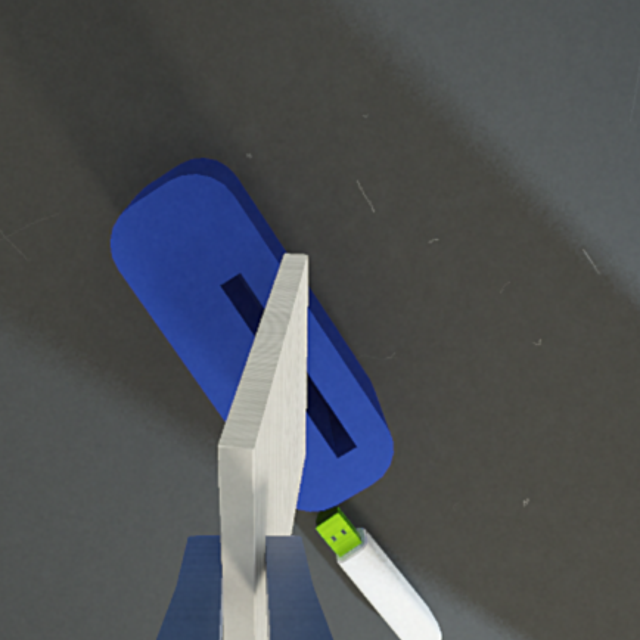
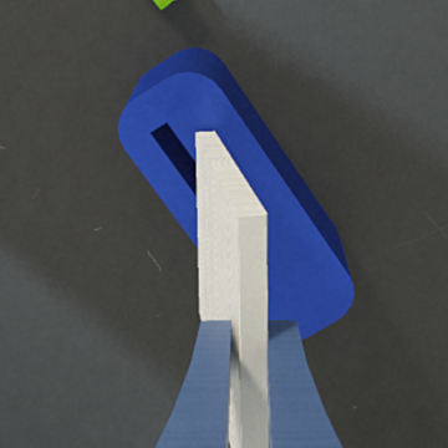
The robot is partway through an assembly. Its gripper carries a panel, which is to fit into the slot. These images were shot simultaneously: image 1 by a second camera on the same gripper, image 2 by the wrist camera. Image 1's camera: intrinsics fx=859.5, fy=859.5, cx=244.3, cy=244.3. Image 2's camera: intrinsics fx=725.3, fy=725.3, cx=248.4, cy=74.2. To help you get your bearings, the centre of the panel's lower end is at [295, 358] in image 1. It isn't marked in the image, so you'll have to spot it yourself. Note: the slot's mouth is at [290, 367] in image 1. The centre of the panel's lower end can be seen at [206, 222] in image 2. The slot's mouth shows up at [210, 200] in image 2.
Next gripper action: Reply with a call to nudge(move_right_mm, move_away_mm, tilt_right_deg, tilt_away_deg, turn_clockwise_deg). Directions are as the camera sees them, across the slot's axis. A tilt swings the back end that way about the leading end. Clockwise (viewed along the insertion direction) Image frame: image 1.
nudge(-1.6, 4.4, 10, -7, -33)
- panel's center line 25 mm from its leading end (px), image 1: [282, 412]
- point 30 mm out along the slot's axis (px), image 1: [295, 417]
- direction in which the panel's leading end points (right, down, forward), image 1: [0.17, -0.35, 0.92]
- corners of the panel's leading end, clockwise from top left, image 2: [195, 132], [214, 131], [217, 310], [199, 311]
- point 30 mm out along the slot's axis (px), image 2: [206, 248]
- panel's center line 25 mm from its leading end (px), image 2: [217, 252]
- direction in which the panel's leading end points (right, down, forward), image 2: [-0.17, -0.11, 0.98]
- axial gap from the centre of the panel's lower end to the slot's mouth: 5.5 mm
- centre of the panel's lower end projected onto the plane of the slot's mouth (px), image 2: [207, 214]
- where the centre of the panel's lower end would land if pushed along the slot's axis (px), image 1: [294, 350]
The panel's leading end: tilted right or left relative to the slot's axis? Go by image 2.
left
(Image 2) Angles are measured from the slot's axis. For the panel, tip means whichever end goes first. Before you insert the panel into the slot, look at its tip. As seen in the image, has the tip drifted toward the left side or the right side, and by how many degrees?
The left side, 8 degrees
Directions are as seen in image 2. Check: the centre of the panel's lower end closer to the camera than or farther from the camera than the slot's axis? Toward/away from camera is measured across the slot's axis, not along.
farther
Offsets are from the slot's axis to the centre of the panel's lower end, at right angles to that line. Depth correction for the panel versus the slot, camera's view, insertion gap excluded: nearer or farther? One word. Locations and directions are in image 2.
nearer
